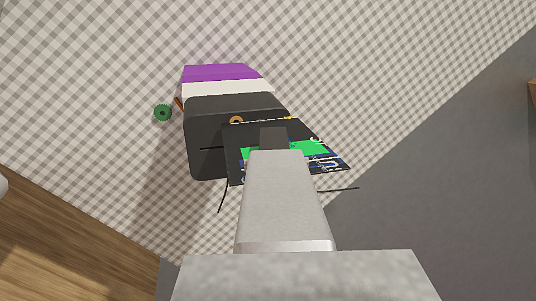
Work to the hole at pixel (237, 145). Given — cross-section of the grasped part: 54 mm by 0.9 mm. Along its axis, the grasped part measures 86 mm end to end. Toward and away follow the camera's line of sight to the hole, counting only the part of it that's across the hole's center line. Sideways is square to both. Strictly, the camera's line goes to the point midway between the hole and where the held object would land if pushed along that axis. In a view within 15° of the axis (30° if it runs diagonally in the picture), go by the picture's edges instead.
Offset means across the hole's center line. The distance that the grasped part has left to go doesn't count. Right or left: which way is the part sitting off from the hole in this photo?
right

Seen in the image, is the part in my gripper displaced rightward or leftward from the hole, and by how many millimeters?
Rightward, 22 mm

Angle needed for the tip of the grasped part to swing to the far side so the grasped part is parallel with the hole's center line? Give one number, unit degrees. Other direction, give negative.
-5

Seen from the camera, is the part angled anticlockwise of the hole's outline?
Yes

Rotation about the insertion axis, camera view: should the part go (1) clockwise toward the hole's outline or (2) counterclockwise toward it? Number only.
1

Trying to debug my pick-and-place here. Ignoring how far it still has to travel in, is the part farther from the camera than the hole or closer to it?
Closer

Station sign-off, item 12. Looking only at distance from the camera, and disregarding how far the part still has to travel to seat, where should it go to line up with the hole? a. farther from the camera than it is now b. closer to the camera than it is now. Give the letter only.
a
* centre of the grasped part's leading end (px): [258, 120]
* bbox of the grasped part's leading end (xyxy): [222, 115, 293, 124]
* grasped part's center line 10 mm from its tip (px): [261, 124]
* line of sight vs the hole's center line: 27°
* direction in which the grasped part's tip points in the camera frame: [-0.20, -0.38, 0.90]
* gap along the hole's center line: 4 mm
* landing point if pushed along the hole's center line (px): [257, 118]
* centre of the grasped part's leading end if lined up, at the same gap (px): [238, 147]
